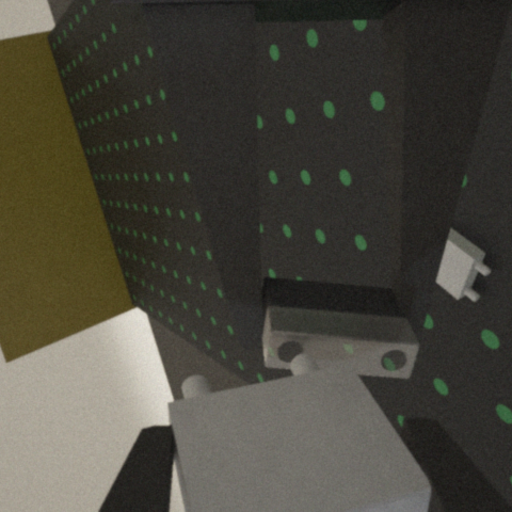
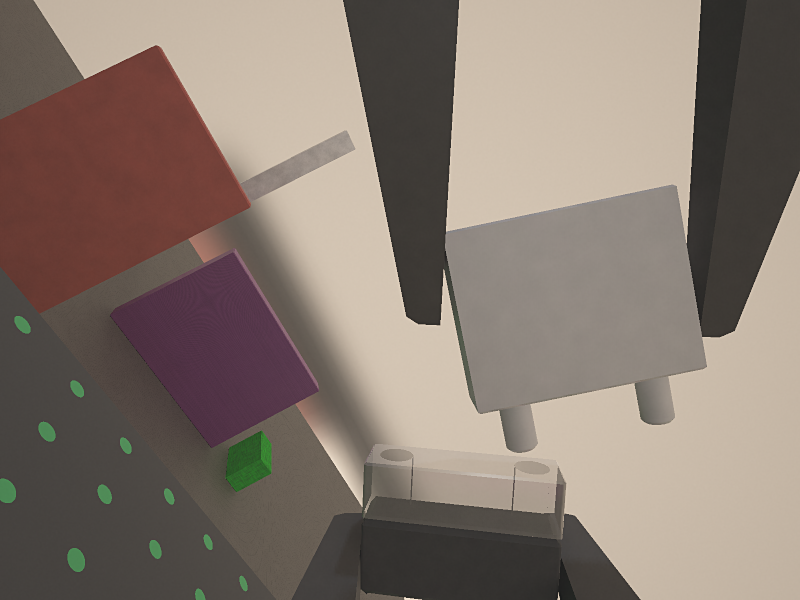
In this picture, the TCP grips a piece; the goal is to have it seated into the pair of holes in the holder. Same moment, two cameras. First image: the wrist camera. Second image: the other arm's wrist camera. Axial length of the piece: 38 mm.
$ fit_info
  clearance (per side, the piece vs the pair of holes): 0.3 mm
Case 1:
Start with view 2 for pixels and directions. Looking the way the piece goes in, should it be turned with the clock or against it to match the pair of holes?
With it

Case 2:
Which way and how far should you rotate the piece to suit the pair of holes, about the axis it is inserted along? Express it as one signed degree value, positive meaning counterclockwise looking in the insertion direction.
-8°

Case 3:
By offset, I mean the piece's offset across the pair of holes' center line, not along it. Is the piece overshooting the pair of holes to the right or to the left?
right

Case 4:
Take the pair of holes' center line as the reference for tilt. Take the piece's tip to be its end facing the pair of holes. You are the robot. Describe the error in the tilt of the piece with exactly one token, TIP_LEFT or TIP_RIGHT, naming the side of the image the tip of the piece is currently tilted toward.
TIP_RIGHT

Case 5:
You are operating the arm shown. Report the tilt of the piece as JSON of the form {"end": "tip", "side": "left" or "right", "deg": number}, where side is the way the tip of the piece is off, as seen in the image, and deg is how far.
{"end": "tip", "side": "right", "deg": 14}

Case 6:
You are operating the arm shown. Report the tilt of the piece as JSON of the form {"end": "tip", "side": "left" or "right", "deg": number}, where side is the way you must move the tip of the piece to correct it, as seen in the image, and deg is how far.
{"end": "tip", "side": "left", "deg": 14}
